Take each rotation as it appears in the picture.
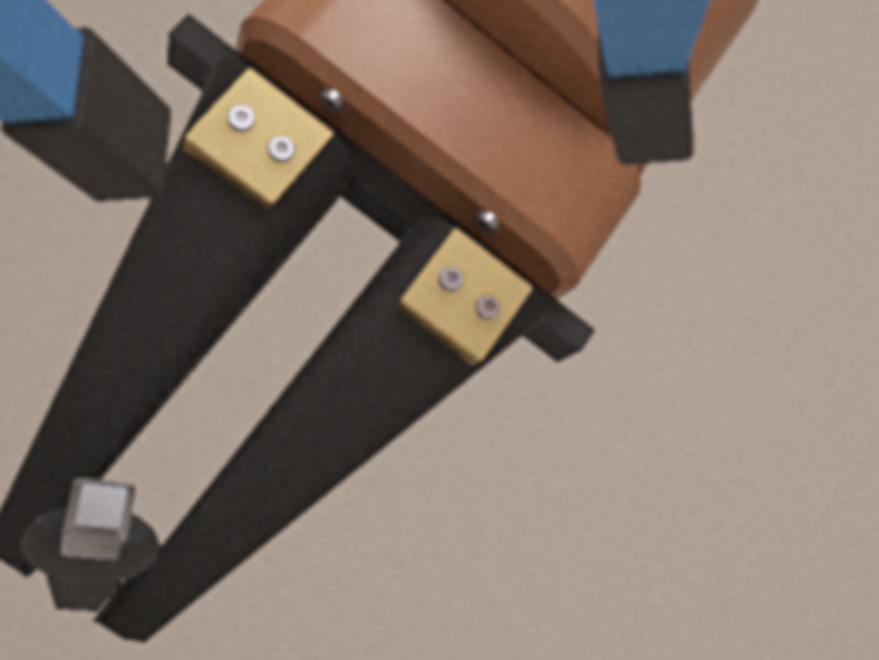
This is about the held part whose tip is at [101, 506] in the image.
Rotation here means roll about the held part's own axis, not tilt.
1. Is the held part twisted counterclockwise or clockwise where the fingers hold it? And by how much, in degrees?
Counterclockwise, 28°

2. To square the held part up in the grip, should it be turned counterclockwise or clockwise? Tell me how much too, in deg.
Clockwise, 28°
